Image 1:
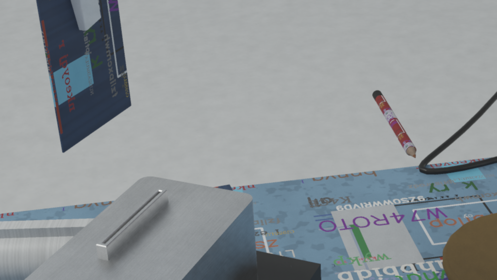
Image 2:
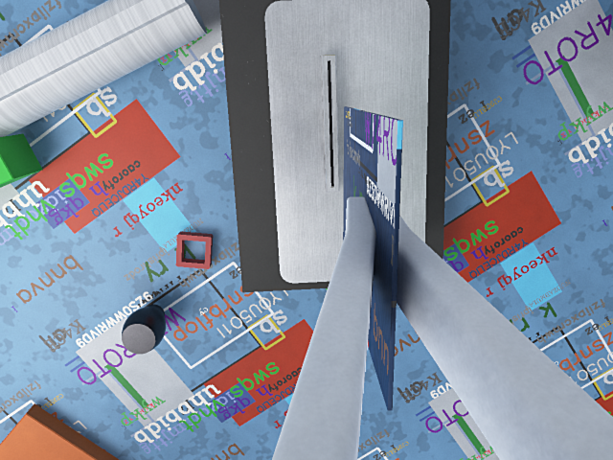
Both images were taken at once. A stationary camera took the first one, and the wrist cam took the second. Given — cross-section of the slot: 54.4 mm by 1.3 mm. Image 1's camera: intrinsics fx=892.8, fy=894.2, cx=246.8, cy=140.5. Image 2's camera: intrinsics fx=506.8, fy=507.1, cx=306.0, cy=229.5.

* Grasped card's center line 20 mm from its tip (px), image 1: (92, 88)
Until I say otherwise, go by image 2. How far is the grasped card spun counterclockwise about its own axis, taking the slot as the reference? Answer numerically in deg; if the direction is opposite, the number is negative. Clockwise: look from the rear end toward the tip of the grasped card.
-2
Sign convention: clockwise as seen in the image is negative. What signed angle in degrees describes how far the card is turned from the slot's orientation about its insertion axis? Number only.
-2
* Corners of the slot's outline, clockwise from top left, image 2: (327, 63), (330, 63), (334, 184), (331, 184)
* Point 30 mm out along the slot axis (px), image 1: (126, 163)
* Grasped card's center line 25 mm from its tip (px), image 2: (353, 203)
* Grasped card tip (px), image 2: (344, 188)
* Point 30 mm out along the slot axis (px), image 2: (337, 130)
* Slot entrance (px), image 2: (331, 125)
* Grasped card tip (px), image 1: (98, 128)
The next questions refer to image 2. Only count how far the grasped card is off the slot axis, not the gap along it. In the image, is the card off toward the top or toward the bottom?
Bottom
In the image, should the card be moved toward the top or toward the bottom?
Top
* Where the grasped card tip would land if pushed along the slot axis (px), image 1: (114, 232)
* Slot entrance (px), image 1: (133, 215)
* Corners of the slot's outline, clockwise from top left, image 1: (103, 241), (158, 191), (160, 191), (106, 242)
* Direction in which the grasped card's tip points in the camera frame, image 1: [0.06, 0.90, 0.44]
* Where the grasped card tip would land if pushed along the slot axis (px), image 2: (331, 165)
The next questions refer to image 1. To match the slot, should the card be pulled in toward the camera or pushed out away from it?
Pushed out
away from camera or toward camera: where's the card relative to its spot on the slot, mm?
toward camera, 13.8 mm
